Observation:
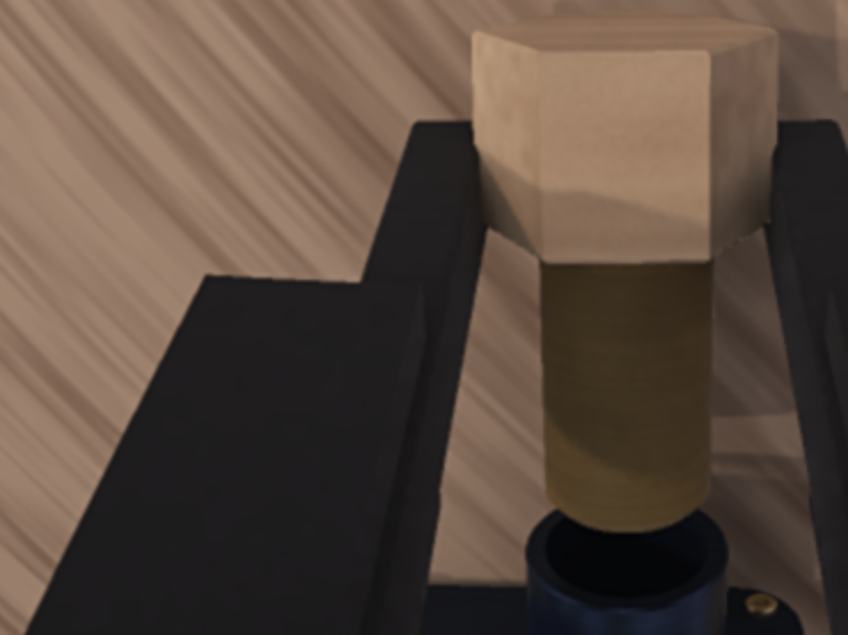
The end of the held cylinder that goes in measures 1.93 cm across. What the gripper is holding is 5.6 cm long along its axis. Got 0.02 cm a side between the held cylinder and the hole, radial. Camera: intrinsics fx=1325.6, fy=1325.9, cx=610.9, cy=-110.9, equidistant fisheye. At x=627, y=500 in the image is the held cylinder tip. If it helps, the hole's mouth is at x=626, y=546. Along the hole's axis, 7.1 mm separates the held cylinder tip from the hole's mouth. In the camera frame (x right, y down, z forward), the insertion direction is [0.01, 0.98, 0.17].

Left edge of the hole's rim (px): x=544, y=546

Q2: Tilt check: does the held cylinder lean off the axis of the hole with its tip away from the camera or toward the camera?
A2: Toward

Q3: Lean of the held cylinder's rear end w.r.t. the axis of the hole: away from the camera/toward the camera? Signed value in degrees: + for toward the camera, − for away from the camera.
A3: -8
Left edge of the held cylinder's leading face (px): x=562, y=500
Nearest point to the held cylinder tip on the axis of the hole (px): x=626, y=500
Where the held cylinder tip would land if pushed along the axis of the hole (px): x=627, y=546
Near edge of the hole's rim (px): x=626, y=598
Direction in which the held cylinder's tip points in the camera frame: [0.01, 1.00, 0.04]
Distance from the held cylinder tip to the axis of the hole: 0.1 mm
